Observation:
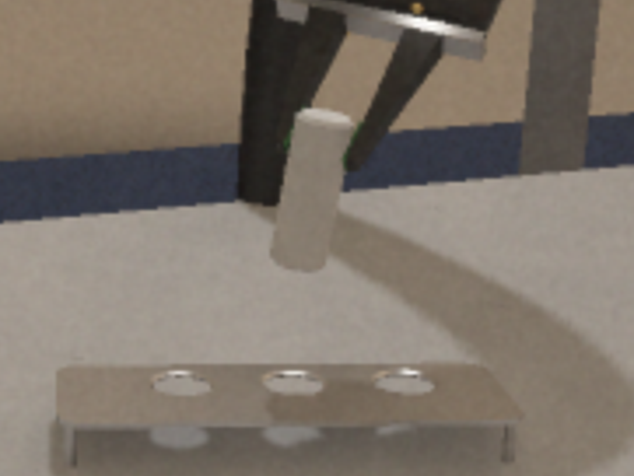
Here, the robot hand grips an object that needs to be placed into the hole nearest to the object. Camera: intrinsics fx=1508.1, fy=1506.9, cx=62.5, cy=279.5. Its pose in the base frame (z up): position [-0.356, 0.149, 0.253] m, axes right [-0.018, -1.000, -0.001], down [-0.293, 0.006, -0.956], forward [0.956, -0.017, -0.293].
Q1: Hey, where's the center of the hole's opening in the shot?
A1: (293,382)
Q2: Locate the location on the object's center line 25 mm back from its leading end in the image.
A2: (307,207)
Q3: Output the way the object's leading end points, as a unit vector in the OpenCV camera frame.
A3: [-0.13, 0.93, 0.34]
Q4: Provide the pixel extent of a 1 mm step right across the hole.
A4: 2.4
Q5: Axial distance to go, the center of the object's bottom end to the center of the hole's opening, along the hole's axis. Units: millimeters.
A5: 53.7 mm
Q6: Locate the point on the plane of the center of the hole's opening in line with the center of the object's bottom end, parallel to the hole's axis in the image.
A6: (291,383)
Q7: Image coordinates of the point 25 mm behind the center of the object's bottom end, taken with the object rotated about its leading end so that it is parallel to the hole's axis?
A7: (299,205)
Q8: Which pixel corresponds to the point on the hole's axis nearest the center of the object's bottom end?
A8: (299,262)
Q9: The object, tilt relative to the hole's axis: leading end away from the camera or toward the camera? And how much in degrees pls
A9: 2° away
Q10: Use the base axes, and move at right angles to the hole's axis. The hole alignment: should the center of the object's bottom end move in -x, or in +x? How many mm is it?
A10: Unclear from this view: probably between 11.0 mm -x and 5.0 mm +x. I'd look again from closer, or from another side.
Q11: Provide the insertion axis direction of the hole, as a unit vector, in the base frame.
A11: [0.00, 0.00, -1.00]
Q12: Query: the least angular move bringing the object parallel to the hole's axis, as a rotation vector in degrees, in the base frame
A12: [-7, 3, 0]
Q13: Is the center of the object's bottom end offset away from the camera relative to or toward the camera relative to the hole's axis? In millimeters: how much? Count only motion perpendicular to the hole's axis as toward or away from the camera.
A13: Can't tell exactly from this view: probably between 12.0 mm toward and 6.0 mm away. I'd look again from closer, or from another side.
